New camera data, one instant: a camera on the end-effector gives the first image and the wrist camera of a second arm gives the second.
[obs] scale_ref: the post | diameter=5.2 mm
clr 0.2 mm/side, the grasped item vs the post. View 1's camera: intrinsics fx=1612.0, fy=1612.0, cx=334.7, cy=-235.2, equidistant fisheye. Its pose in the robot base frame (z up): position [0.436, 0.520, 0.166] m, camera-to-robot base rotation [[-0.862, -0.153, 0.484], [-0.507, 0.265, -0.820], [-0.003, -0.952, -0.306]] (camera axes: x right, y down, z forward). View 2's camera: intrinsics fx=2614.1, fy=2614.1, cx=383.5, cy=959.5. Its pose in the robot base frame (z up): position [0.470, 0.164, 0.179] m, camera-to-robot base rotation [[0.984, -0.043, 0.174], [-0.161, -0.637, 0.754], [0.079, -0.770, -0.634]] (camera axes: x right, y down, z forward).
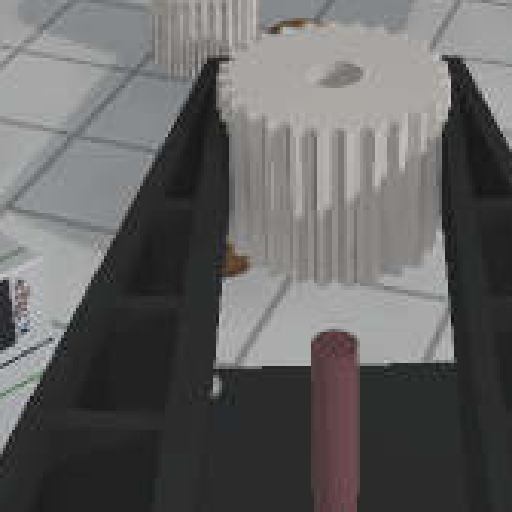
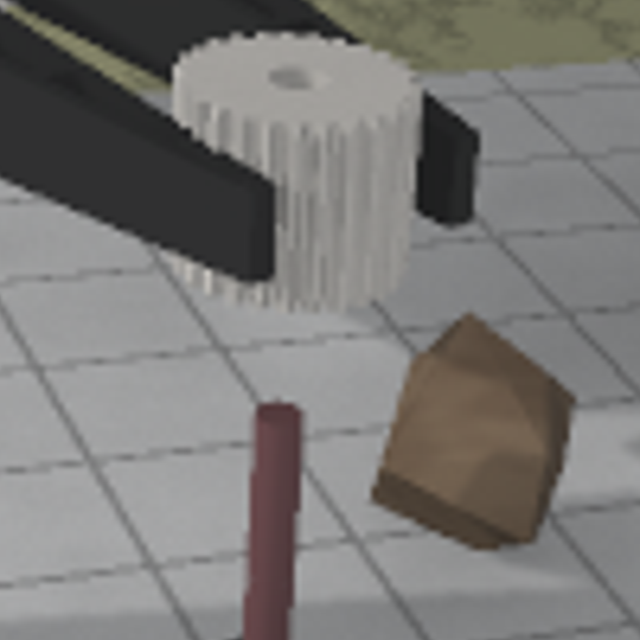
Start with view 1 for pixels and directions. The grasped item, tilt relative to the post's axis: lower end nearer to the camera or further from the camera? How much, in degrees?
0.0°
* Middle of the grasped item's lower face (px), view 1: (334, 223)
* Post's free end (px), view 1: (334, 344)
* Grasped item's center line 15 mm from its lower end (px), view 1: (334, 99)
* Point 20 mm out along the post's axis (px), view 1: (334, 193)
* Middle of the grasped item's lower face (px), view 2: (288, 260)
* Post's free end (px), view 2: (279, 413)
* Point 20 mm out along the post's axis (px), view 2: (291, 225)
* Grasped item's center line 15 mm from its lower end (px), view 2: (296, 109)
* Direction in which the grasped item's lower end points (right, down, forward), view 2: [-0.08, 0.77, 0.63]
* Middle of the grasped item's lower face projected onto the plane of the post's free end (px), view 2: (279, 413)
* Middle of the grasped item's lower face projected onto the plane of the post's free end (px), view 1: (334, 344)
